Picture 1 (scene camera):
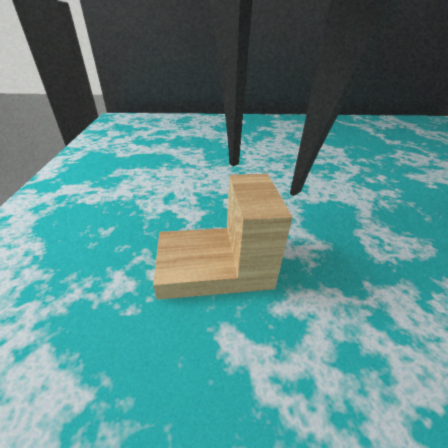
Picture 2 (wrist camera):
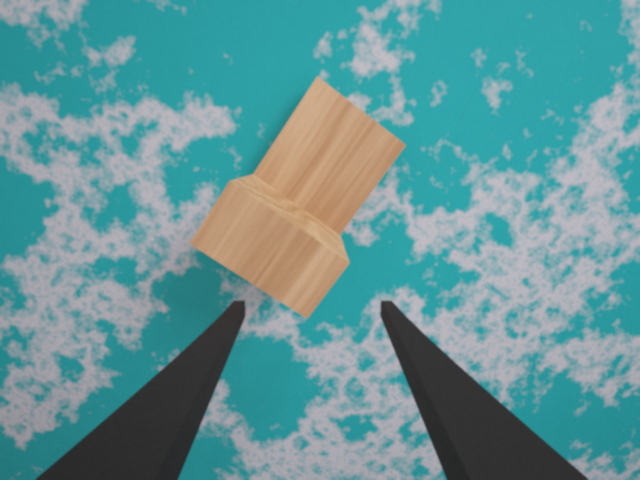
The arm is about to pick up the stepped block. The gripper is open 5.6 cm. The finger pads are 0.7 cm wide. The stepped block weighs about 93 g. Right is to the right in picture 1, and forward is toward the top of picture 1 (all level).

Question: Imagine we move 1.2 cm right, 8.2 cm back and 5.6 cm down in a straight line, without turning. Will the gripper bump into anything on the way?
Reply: Yes.
